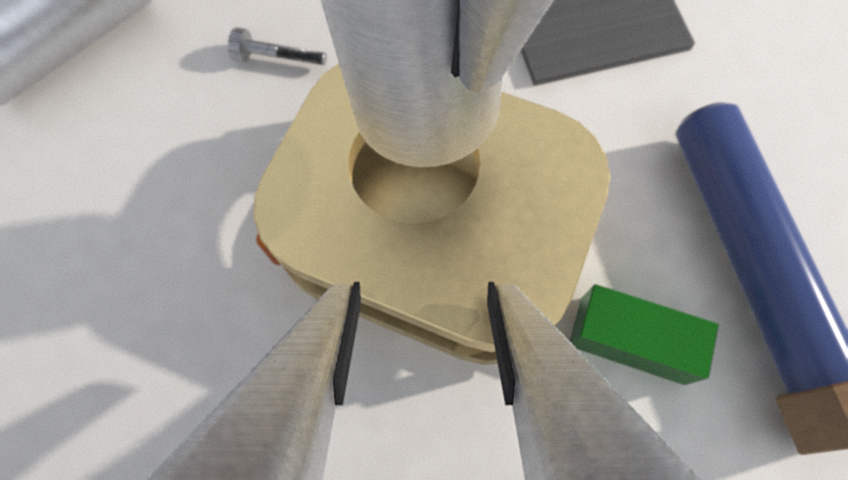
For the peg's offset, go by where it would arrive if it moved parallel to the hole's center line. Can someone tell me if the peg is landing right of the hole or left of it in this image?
It's landing right of it.
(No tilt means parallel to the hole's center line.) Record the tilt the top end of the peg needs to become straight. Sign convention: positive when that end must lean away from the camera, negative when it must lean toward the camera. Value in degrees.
-3.8°
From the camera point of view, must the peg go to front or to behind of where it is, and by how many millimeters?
To front, 2.1 mm
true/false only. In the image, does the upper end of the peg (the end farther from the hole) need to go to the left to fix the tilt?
false
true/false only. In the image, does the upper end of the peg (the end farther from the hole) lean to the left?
true
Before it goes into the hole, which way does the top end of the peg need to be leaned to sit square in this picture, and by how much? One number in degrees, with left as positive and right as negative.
-2.8°
